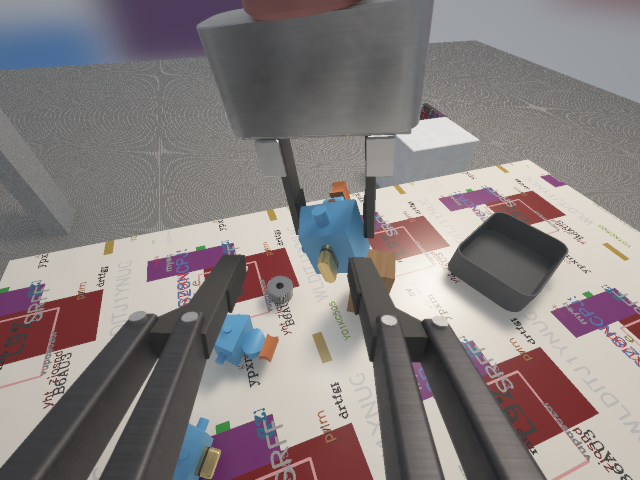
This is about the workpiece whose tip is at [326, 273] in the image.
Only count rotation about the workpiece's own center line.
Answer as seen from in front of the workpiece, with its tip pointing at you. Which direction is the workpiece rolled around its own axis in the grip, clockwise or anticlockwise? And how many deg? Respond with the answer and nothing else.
11° anticlockwise

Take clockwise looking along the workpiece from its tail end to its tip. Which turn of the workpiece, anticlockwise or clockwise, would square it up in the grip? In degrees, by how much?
11° anticlockwise
